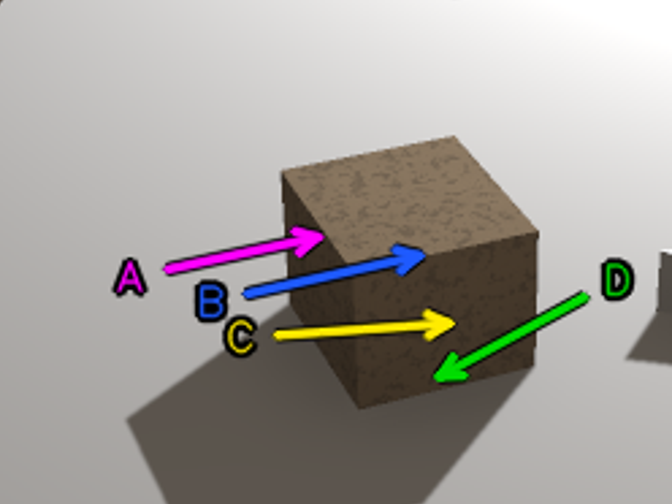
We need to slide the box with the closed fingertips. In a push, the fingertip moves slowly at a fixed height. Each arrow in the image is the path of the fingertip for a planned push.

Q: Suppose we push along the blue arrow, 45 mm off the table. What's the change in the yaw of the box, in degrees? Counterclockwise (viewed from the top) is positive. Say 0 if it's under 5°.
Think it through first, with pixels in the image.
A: The push goes from (247, 293) to (419, 255).
In the image, it goes mostly right.
The center of mass is at (408, 268). Projected to the push's height, it's at (407, 221).
The push's line passes below the center of mass.
Pushing right, below the center of mass, turns it counterclockwise.
Answer: 30
